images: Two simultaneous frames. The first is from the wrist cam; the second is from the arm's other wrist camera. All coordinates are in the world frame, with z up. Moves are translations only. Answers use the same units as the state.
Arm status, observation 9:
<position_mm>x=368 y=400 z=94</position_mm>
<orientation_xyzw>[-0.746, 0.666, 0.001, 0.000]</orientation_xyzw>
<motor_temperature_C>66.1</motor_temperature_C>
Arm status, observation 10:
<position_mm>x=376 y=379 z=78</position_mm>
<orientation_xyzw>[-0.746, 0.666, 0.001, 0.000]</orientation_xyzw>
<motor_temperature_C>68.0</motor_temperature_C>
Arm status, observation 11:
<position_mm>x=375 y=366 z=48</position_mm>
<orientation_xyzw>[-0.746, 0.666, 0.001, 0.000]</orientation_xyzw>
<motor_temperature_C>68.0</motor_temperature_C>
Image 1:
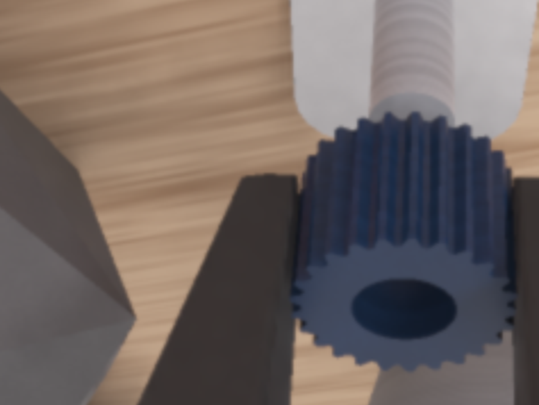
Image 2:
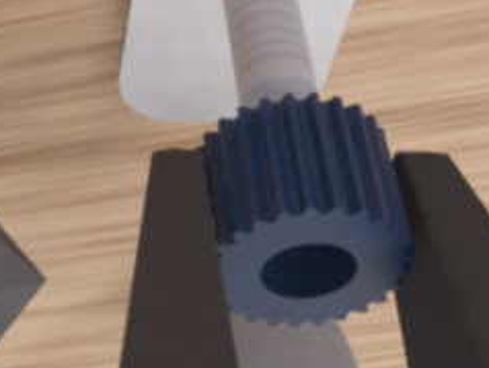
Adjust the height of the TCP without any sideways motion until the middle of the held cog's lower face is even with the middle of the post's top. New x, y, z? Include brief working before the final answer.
Now at x=375 y=366 z=48
Move by x=0 y=0 z=-10
x: 375 + 0 = 375
y: 366 + 0 = 366
z: 48 - 10 = 38
=> x=375 y=366 z=38
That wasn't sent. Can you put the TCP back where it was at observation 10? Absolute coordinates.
x=376 y=379 z=78
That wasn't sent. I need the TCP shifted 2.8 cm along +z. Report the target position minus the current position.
x=0 y=0 z=28
